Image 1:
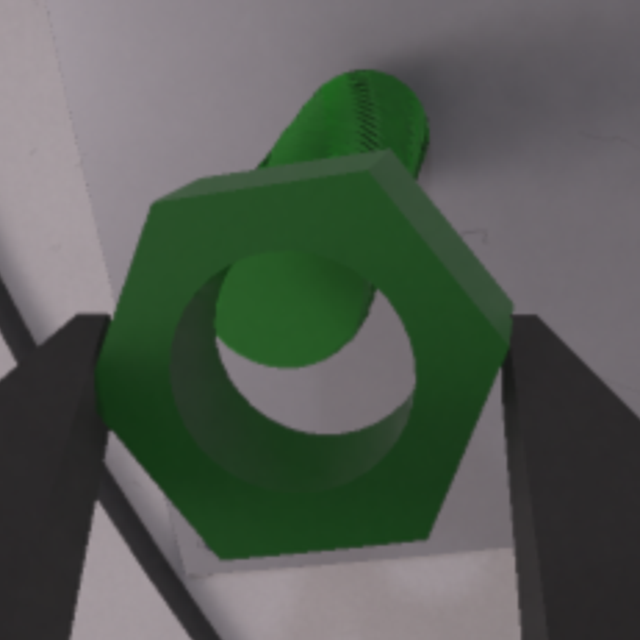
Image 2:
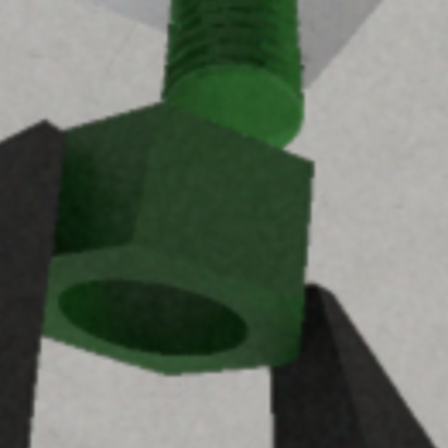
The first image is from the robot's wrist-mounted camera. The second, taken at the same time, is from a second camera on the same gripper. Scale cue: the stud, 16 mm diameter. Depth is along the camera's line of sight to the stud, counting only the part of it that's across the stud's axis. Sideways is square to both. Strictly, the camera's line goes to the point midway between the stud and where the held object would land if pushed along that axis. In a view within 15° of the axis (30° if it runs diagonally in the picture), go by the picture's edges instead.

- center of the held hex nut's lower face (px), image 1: (322, 328)
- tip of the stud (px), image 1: (279, 287)
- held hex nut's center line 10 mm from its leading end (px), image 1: (299, 361)
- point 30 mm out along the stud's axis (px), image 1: (192, 443)
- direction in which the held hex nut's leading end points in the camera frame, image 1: [0.11, -0.16, 0.98]
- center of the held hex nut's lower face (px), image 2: (176, 192)
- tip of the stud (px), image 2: (232, 121)
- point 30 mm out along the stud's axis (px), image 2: (225, 378)
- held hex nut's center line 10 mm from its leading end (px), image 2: (159, 285)
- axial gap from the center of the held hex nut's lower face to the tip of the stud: 11.7 mm
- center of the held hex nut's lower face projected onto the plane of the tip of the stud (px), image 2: (182, 103)
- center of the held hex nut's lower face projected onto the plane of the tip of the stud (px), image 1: (344, 277)
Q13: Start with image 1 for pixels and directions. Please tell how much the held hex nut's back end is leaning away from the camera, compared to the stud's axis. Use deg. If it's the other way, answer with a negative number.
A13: -7.9
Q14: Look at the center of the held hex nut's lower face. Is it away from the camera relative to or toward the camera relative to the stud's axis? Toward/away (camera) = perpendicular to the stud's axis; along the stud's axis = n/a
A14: toward
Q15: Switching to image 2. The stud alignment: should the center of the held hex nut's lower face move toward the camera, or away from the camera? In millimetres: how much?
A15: away, 2.4 mm
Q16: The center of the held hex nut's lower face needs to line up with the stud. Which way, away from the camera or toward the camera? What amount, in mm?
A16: away, 2.4 mm
